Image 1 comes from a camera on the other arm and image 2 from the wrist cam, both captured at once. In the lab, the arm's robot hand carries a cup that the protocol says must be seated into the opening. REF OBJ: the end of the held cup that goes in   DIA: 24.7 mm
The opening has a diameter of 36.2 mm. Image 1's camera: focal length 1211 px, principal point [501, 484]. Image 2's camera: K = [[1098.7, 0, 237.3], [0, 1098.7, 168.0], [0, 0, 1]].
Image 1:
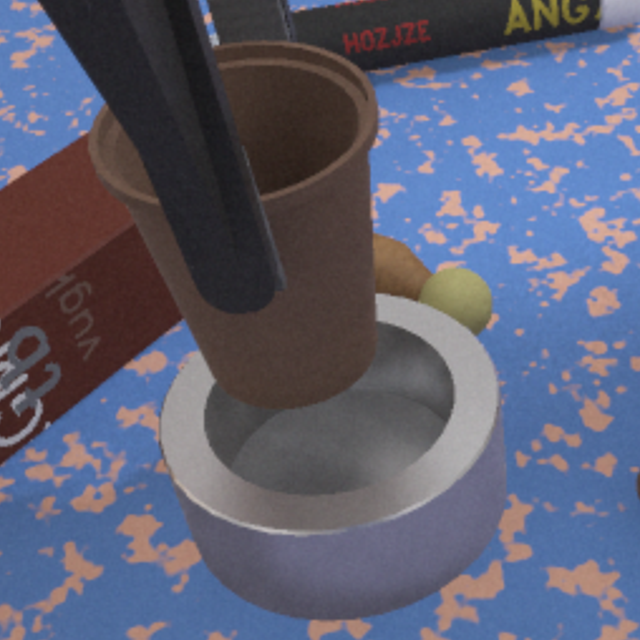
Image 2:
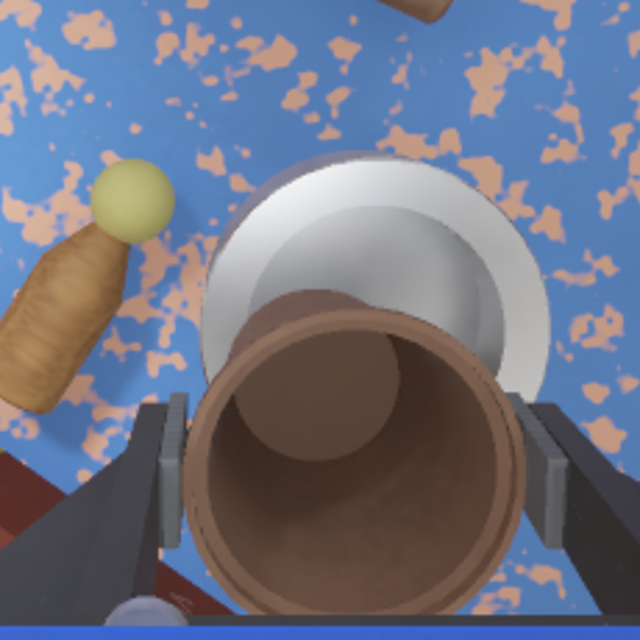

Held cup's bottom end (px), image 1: [293, 347]
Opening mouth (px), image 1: [329, 400]
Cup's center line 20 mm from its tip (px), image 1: [265, 240]
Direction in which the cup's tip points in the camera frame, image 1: [0.06, 0.63, 0.77]
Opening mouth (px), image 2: [375, 334]
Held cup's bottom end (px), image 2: [315, 377]
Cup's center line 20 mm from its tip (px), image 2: [332, 422]
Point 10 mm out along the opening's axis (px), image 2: [385, 351]
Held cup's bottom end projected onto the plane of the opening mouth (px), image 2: [314, 372]
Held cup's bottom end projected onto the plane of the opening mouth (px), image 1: [297, 362]
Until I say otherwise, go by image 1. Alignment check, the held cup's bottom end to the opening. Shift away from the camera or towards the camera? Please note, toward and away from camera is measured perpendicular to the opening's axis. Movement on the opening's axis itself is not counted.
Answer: Towards
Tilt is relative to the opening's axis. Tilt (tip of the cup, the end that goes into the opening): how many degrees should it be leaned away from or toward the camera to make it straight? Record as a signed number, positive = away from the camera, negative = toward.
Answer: -1.8°
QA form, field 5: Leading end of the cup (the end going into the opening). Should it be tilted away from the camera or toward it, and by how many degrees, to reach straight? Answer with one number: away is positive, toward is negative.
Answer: -1.8°
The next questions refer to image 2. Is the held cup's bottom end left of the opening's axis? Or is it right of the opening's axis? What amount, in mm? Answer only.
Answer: 9 mm left
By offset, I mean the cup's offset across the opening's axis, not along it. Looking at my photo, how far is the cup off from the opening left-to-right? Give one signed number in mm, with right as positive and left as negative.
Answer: -9 mm
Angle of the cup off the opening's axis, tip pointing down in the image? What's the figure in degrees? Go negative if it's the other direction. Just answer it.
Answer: -0.4
